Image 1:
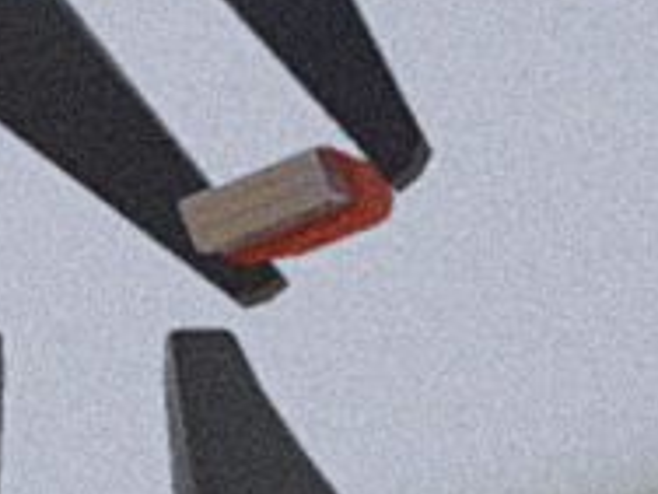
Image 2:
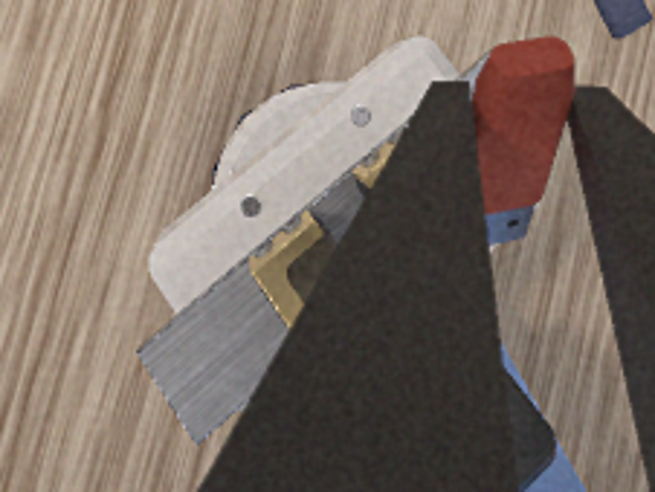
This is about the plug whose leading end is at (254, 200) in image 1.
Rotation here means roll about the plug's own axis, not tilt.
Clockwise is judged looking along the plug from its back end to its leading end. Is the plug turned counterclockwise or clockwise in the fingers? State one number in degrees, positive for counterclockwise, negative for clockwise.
18.4
